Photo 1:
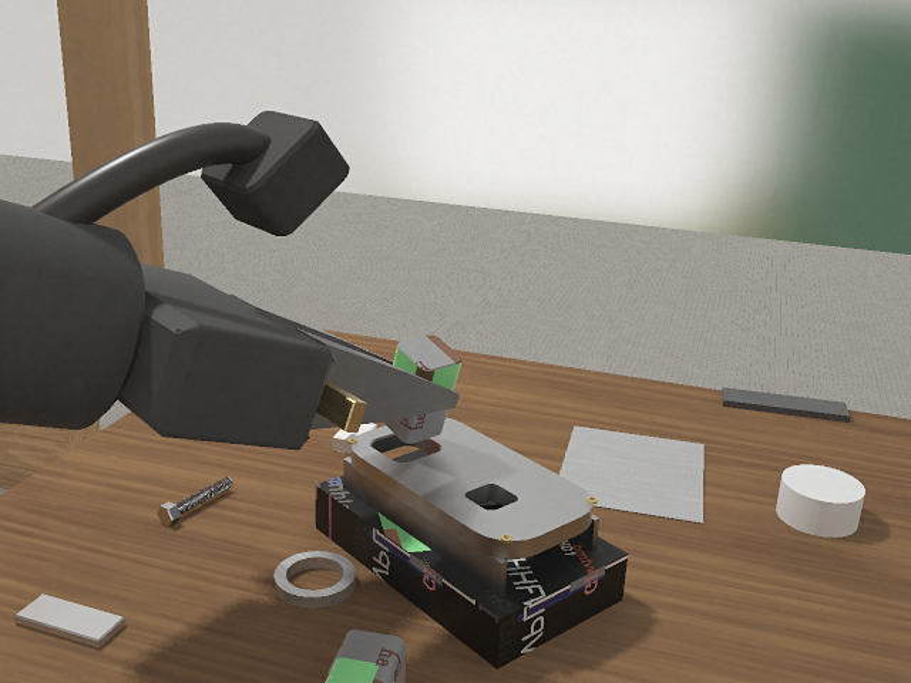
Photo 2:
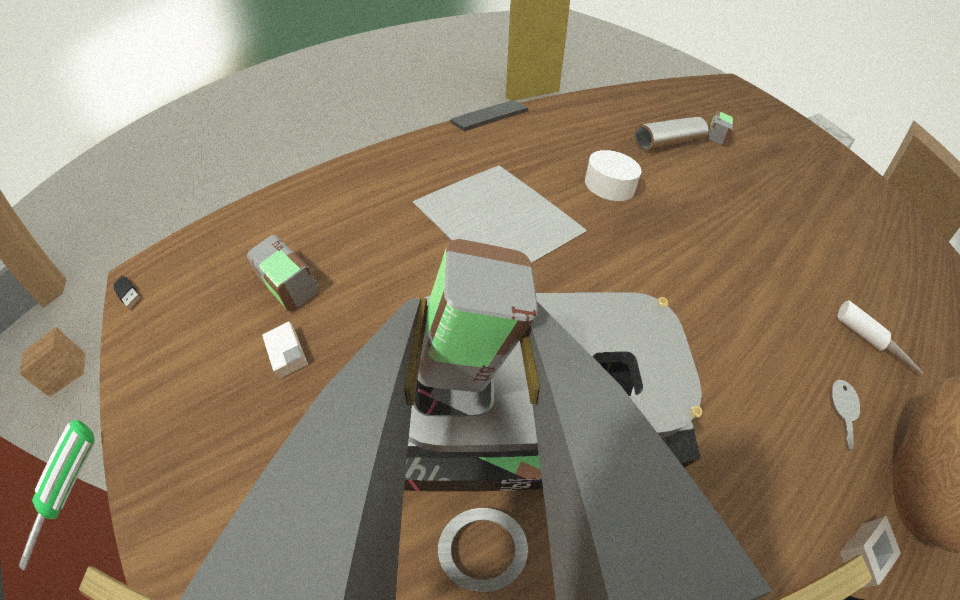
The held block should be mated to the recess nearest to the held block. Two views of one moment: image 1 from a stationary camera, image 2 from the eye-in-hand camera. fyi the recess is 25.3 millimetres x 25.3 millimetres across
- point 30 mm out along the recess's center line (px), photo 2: (448, 329)
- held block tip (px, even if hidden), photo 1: (411, 425)
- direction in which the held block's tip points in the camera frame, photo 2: [-0.29, 0.59, 0.75]

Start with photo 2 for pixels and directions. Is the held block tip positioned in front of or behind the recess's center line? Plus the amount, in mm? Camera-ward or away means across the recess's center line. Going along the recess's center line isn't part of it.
2.6 mm behind

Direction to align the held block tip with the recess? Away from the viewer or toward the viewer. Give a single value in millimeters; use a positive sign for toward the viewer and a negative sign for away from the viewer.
2.6
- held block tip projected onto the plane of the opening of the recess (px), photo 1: (410, 444)
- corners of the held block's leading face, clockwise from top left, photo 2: (421, 325), (483, 334), (485, 392), (417, 384)
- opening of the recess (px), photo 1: (405, 445)

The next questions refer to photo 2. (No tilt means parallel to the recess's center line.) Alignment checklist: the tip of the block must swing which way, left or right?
right

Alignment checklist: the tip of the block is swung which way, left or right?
left
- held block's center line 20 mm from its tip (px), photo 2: (469, 323)

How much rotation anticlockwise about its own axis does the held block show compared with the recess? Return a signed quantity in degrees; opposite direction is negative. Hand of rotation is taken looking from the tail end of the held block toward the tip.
0
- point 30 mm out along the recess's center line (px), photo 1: (407, 383)
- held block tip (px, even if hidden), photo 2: (452, 358)

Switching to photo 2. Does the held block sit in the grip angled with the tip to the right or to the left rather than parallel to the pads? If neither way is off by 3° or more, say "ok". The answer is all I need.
left
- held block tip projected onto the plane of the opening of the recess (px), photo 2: (453, 371)
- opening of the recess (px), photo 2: (453, 378)
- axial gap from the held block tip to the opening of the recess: 9.4 mm
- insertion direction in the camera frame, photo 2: [-0.01, 0.61, 0.79]
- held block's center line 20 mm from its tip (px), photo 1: (420, 389)

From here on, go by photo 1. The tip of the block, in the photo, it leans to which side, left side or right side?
left

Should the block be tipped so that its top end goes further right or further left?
left

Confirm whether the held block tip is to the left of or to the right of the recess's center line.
right
